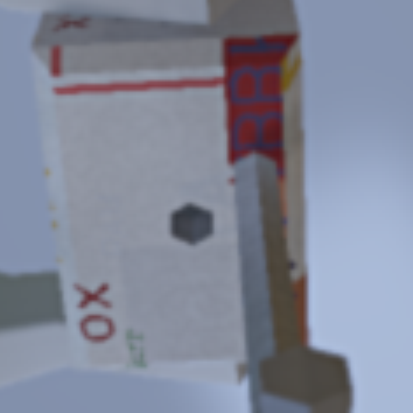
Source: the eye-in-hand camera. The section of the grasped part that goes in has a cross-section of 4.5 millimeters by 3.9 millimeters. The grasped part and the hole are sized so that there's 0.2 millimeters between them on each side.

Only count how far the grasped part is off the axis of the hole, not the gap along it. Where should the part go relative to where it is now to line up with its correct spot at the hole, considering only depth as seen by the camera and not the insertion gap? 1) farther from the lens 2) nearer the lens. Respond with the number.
1
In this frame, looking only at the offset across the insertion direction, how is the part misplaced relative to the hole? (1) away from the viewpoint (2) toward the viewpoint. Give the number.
2
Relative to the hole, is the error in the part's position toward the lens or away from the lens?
Toward the lens
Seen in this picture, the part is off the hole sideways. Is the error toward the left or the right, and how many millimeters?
Toward the right, 6.3 mm
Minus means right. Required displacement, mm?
6.3 mm
